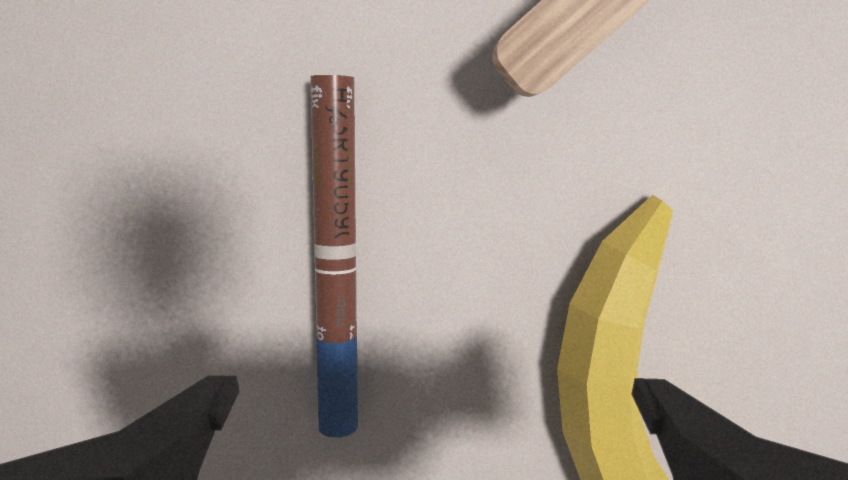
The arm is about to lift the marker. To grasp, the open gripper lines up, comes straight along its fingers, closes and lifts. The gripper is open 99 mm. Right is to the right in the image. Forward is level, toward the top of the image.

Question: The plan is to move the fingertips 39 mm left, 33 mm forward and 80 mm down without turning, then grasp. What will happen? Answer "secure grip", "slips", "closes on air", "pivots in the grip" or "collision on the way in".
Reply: secure grip
